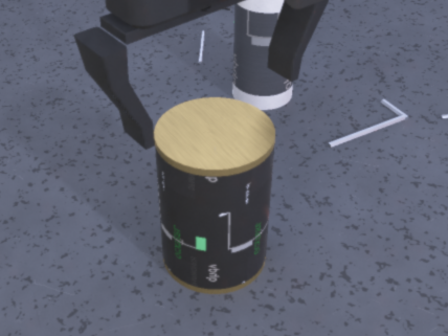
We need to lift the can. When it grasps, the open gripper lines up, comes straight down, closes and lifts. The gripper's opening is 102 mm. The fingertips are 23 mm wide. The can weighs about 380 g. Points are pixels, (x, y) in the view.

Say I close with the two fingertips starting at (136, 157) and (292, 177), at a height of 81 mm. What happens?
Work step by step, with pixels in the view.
Way in: clear.
The fingers overlap it by 29 mm from their tips.
Width at the pads: 73 mm
Once gripped, the pads press on it head-on.
Weight: about 380 g
Center of mass: (214, 197), 0 mm horizontally from the middle of where it's gripped
The pads can hold that.
Answer: It's held firmly, and lifts cleanly.
